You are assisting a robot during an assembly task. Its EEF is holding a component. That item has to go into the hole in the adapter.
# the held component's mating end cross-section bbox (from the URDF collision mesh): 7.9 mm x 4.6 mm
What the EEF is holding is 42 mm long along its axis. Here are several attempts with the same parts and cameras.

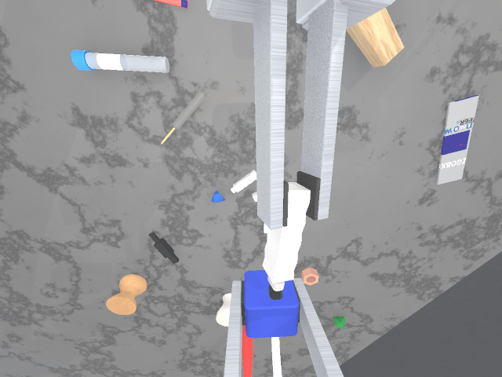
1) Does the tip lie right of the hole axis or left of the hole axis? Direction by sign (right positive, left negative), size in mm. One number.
0.0
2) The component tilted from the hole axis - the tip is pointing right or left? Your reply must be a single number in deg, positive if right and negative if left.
-7.7
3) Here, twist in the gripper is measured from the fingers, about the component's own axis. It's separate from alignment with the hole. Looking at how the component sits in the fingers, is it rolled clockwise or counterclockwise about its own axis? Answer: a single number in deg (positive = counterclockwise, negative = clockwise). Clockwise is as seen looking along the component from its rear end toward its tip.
-0.2
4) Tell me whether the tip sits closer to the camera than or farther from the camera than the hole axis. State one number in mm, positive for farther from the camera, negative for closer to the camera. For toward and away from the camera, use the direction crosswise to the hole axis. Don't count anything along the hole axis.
-3.1
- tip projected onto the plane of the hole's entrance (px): (275, 297)
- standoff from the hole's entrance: 6.8 mm

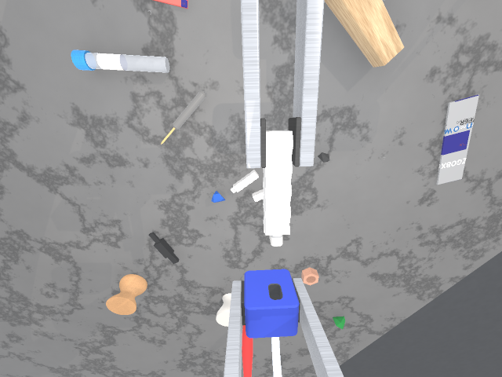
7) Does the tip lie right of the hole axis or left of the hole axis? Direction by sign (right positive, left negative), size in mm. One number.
0.0
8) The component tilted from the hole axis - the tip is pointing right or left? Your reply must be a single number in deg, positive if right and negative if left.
0.0
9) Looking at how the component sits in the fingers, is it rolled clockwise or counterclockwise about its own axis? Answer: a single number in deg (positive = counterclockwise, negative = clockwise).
0.0
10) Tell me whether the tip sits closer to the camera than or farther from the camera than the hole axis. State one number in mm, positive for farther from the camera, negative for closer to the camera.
0.0
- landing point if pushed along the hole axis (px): (275, 291)
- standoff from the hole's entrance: 25.0 mm

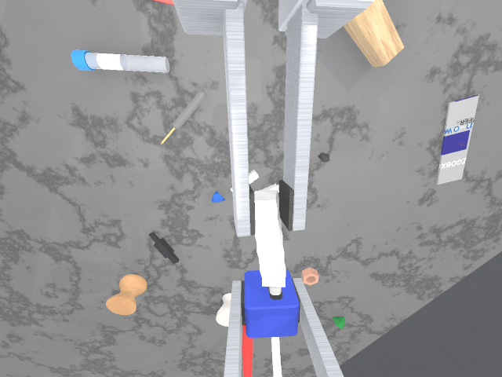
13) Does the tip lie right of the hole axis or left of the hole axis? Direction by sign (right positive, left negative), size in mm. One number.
0.2
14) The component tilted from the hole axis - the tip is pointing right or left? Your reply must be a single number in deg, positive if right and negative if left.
5.8
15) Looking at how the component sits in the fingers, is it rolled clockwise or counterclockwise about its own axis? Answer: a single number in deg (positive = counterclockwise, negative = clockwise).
-19.5
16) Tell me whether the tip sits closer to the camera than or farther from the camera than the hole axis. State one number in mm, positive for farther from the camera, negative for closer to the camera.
-2.1
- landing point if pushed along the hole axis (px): (275, 295)
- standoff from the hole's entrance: 3.9 mm

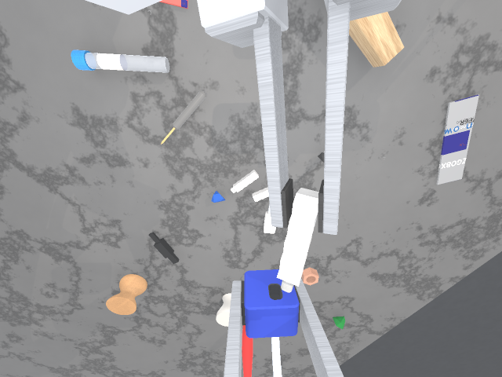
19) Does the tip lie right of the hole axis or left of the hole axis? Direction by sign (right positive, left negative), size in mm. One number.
5.1
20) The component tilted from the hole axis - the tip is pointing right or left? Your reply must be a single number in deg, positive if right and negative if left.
-9.7
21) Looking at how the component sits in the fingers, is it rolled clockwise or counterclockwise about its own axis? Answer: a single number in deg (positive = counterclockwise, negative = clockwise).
0.8
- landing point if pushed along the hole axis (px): (287, 291)
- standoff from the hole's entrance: 3.3 mm

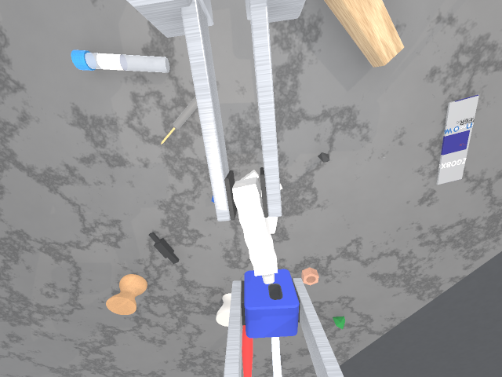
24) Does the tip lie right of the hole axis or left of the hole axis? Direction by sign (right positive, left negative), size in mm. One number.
-2.6
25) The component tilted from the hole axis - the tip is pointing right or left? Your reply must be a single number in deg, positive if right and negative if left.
11.8
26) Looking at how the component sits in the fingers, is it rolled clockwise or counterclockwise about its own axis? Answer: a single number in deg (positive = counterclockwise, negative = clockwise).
-1.9
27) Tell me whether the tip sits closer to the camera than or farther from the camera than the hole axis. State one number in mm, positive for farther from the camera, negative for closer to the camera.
-1.3
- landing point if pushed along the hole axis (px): (269, 293)
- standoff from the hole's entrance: 8.4 mm

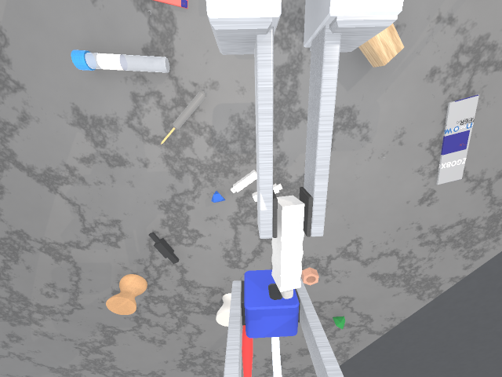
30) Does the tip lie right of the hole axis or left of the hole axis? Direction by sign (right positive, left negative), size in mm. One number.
4.3
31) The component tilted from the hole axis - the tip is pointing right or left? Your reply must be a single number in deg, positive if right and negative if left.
0.0
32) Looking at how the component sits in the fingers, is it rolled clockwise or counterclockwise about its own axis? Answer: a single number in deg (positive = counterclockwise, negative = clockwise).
12.3
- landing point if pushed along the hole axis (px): (285, 291)
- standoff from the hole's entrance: 0.1 mm

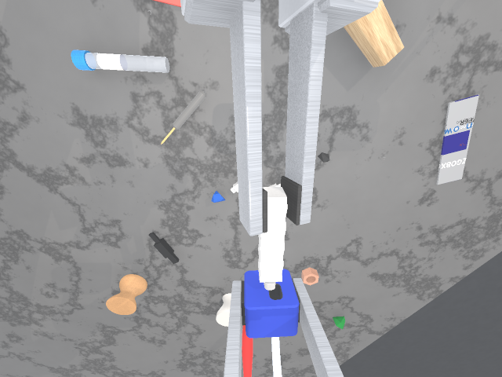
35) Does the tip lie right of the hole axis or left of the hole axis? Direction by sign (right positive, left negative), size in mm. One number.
-2.6
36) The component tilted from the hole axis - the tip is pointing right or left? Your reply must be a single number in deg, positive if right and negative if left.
-1.7
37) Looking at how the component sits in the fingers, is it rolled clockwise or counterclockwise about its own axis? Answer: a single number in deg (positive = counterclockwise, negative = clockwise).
-18.2
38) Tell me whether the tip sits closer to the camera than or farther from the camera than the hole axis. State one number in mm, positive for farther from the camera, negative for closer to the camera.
-0.3
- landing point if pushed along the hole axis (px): (269, 291)
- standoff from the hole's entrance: 4.6 mm

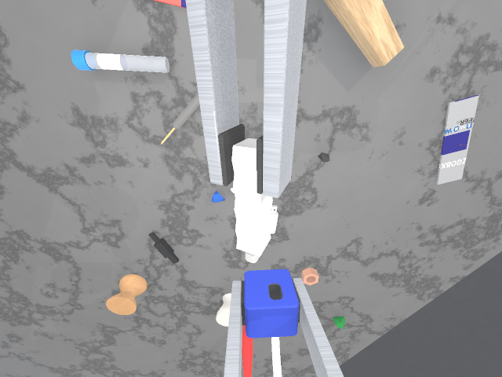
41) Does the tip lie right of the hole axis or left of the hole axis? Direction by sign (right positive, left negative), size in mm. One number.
-8.4
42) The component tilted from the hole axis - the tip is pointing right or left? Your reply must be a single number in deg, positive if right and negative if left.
-1.8
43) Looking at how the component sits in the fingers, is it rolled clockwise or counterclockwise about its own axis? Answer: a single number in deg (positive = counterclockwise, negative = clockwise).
-0.1
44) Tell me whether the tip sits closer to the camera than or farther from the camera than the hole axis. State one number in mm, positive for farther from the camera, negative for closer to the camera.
-6.4
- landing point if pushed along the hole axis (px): (255, 303)
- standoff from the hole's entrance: 22.9 mm
